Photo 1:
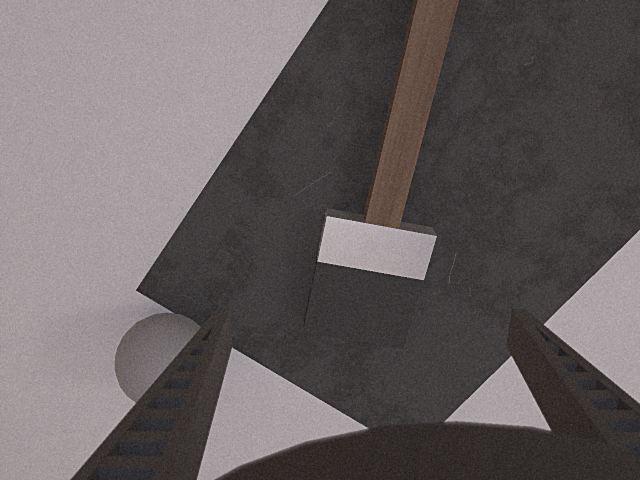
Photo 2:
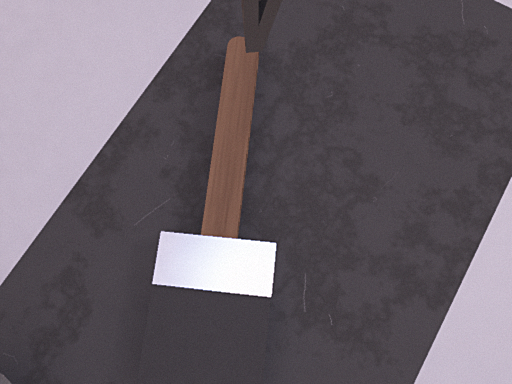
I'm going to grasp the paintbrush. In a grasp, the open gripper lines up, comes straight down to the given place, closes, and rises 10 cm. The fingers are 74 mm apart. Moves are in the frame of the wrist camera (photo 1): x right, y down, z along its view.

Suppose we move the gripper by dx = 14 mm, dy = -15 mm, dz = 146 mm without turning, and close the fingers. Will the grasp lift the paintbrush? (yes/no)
yes
